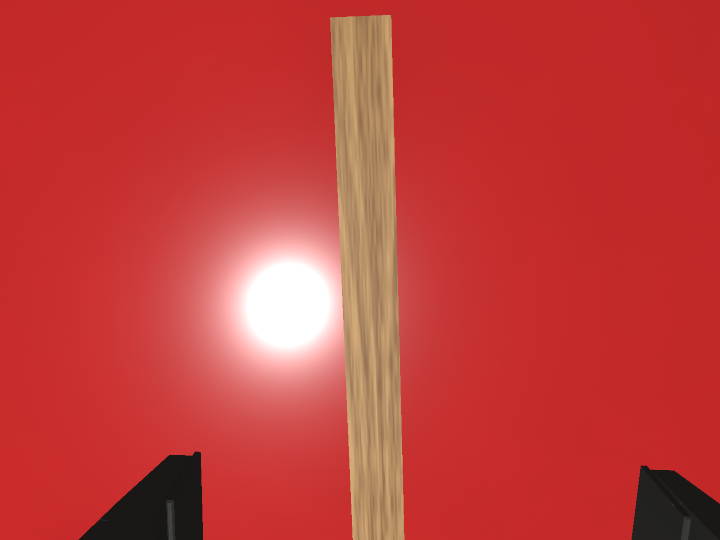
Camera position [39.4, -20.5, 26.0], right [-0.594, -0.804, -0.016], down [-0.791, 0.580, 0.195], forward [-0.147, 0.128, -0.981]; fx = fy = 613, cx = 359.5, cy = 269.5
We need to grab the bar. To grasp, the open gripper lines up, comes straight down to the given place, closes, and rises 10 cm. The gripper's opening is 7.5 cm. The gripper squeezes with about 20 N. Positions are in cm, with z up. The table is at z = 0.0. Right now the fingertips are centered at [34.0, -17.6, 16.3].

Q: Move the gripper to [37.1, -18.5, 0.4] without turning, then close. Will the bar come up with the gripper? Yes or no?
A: Yes
